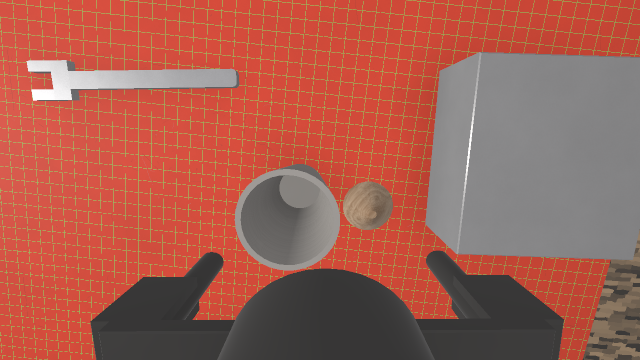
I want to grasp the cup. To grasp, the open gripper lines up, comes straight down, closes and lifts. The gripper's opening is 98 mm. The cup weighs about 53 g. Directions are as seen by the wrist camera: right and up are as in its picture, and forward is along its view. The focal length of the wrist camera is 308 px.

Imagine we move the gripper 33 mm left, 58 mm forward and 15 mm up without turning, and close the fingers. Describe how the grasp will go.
It's held firmly, and lifts cleanly.

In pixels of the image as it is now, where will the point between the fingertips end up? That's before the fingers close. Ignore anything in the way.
(274, 214)

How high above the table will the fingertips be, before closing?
72 mm
